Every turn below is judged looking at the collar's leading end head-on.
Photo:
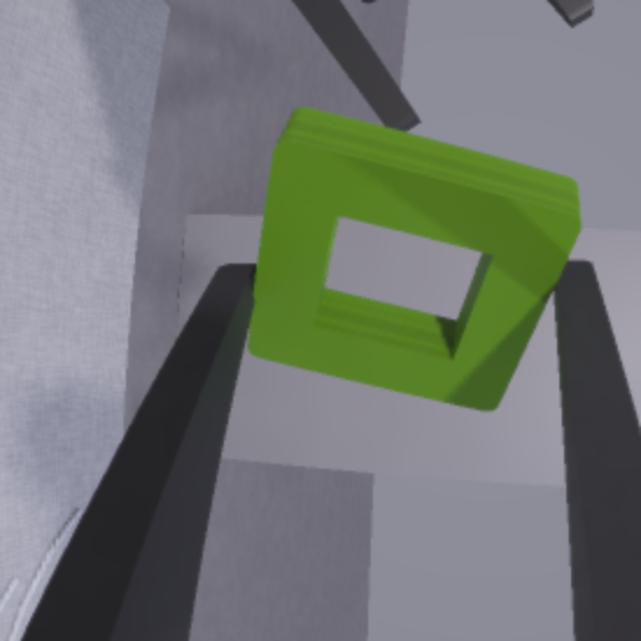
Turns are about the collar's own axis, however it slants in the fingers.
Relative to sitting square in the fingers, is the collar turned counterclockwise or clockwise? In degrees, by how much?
counterclockwise, 17.0°
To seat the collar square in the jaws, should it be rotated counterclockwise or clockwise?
clockwise
